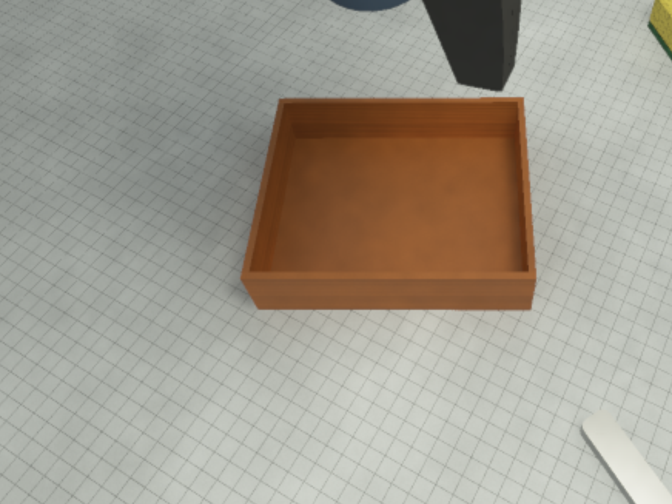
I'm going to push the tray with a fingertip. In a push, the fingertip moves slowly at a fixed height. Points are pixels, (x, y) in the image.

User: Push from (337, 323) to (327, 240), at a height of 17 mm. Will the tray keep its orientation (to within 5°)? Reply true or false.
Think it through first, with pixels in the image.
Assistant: In the image, it goes mostly up.
The center of mass is at (398, 204).
The push's line passes left of the center of mass.
Pushing up, left of the center of mass, turns it clockwise.
Answer: false
